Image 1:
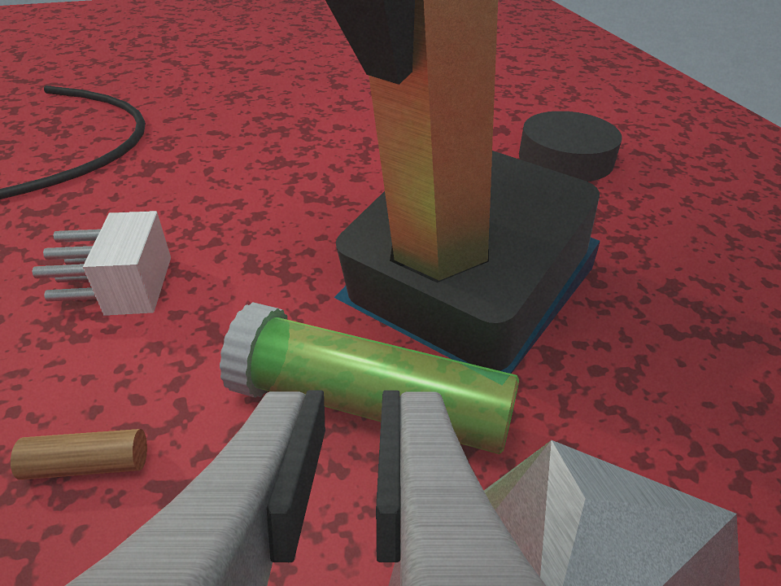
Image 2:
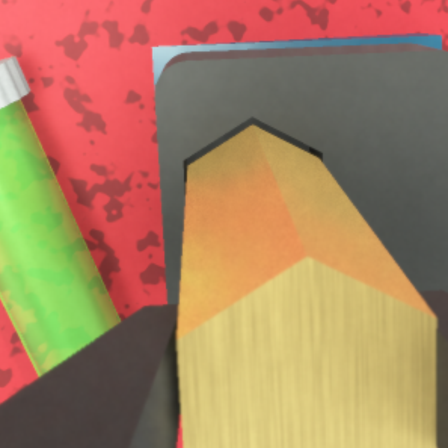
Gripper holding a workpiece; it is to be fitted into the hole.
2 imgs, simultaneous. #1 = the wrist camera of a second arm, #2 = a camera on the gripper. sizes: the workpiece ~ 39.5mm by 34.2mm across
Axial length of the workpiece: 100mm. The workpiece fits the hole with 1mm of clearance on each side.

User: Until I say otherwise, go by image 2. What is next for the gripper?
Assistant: Shift the workpiece 0.8 mm nearer to the camera. Then slide it straight in.
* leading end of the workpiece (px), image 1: [441, 241]
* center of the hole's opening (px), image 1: [440, 241]
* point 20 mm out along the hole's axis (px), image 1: [438, 200]
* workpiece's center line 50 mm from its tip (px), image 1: [436, 126]
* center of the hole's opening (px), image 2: [255, 196]
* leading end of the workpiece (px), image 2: [255, 199]
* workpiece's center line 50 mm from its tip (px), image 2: [274, 266]
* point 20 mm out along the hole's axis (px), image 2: [261, 218]
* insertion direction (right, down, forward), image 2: [-0.12, -0.16, 0.98]
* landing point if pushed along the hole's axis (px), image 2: [255, 199]
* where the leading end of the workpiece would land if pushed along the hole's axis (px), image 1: [441, 241]
